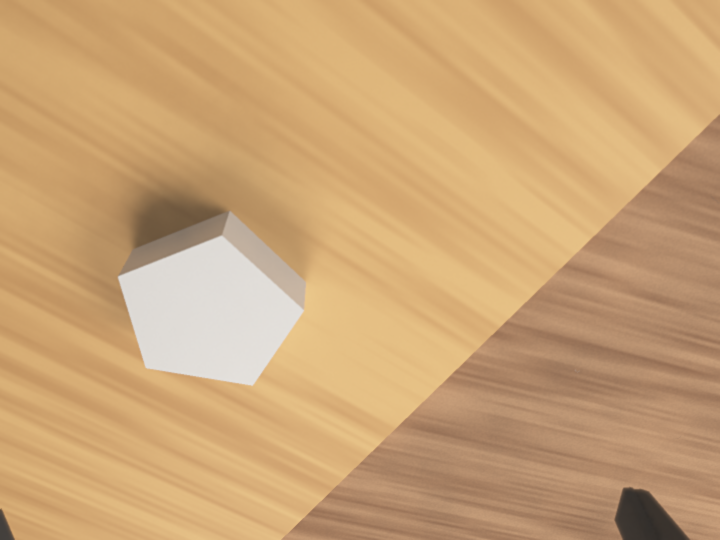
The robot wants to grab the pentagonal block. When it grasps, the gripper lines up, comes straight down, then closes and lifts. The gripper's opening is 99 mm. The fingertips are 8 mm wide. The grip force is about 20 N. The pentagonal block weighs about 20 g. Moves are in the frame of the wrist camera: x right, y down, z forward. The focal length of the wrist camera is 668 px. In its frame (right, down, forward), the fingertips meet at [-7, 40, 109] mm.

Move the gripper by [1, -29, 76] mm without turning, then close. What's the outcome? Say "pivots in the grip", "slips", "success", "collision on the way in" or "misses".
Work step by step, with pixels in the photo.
Open fingertips: [158, 312] and [516, 301]
Their height above the table: 8 mm
Way in: a finger hits the pentagonal block at [154, 335].
Answer: collision on the way in

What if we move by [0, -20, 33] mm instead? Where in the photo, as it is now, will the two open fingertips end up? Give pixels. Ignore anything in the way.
[91, 368] and [558, 354]
